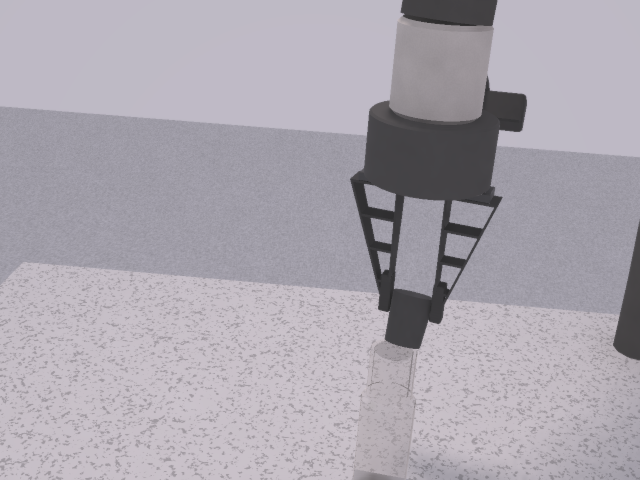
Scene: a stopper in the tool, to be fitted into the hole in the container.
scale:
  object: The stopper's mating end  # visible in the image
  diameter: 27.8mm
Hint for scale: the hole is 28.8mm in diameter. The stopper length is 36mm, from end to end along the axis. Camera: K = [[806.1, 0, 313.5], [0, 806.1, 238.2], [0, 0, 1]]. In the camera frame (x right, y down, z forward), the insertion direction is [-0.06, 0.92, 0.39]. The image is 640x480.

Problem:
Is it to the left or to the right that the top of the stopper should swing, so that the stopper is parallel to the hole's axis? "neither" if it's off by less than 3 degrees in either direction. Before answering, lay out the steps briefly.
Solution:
Lower end at [402, 343]
30 mm back along its center line: [412, 302]
If it were straight, that would be at [406, 305]
The difference has a component of 5.1 px to the right
At about 1.45 px/mm, that's 5.1 / 1.45 = 3.5 mm
Its top leans asin(3.5 / 30) = 7° that way, so its lower end points to the left
So: left
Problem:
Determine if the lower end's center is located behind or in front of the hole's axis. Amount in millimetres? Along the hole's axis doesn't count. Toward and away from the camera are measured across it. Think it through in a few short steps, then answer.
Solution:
Lower end at [402, 343], hole at [393, 350]
Gap along the axis ≈ 17.8 mm
Pushed straight in, it lands at [399, 364]
Its miss has a component of 13.5 px toward the viewer
Scale that way ≈ 0.71 px/mm
Offset = 13.5 / 0.71 = 19.0 mm
So: 19.0 mm in front
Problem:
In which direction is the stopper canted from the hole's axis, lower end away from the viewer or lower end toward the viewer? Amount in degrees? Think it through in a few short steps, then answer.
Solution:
If it were straight, the stopper would be seen about 60° from end-on
It's seen about 80° from end-on
Its top leans 80 - 60 = 20° away from the viewer, so its lower end points toward the viewer
So: 20 degrees toward
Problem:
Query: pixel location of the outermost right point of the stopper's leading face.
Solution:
[420, 347]
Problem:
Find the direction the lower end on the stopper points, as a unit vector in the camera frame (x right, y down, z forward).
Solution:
[-0.22, 0.97, 0.08]
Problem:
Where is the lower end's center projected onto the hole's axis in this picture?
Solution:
[396, 329]
